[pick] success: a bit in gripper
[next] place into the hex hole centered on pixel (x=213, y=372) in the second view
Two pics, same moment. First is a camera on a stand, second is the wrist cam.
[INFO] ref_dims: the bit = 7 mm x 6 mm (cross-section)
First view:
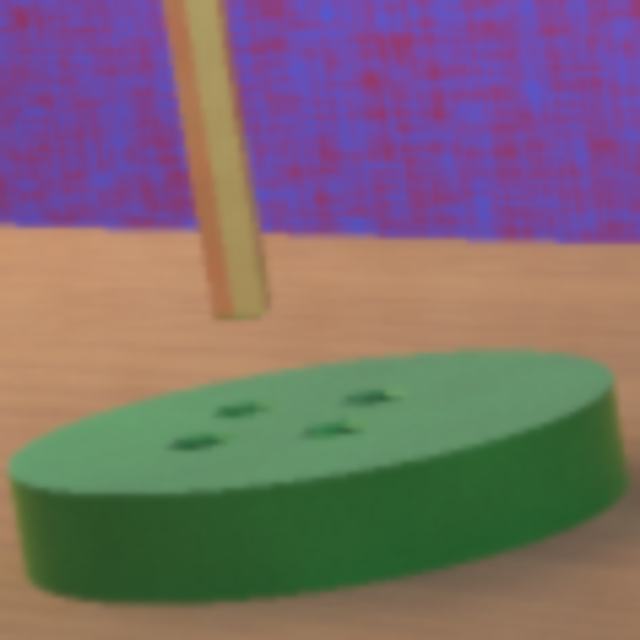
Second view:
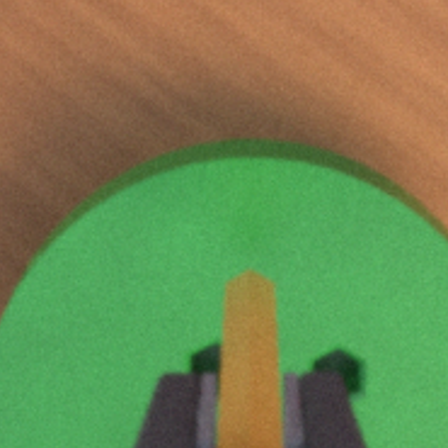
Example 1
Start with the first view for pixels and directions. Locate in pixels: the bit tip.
(243, 315)
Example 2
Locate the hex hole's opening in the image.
(335, 429)
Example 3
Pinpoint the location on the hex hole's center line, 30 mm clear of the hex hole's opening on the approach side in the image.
(295, 171)
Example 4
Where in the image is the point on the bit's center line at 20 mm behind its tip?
(215, 138)
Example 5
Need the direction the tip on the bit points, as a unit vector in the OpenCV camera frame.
[0.14, 0.96, 0.25]
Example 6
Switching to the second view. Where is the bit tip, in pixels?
(250, 296)
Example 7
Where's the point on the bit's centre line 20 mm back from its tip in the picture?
(250, 346)
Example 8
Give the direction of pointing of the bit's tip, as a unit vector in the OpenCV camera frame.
[-0.03, 0.01, 1.00]
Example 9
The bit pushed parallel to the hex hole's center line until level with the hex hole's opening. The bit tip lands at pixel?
(250, 261)
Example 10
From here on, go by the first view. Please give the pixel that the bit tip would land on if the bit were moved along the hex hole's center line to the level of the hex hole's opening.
(266, 460)
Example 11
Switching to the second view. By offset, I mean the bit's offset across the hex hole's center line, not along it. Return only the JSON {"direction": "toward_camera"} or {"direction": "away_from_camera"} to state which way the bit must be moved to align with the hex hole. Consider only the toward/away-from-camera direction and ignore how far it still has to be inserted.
{"direction": "away_from_camera"}
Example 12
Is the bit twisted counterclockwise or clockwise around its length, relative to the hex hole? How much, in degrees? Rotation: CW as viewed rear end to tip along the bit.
3.1° counterclockwise
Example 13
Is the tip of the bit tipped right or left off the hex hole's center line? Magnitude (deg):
0.0°
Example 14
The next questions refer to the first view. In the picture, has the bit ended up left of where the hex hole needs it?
Yes
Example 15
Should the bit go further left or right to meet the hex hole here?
right
